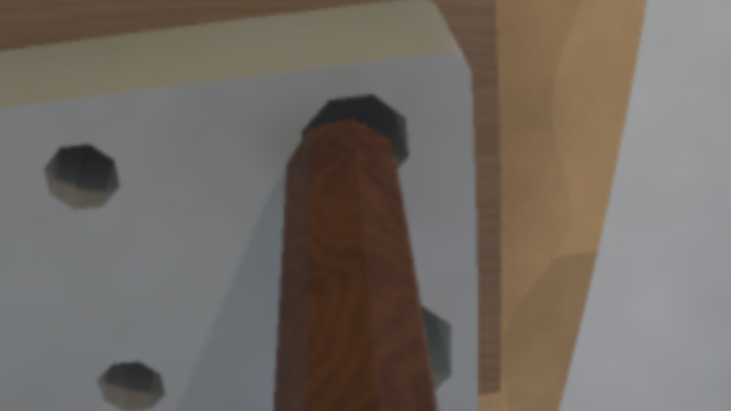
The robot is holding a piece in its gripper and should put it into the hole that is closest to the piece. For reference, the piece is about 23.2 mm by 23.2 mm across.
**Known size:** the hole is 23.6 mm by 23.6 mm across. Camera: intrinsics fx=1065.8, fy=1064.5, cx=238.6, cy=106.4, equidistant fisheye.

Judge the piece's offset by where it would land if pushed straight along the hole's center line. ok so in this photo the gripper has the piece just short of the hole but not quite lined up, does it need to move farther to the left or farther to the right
farther to the right
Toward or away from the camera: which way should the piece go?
Toward the camera
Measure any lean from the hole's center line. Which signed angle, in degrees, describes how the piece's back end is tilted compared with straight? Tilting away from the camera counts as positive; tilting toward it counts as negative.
-5°
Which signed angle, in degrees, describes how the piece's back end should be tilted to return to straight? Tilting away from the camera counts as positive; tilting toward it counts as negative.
+5°
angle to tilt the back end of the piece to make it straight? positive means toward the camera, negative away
-5°
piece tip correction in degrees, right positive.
-3
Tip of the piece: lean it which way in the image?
Left
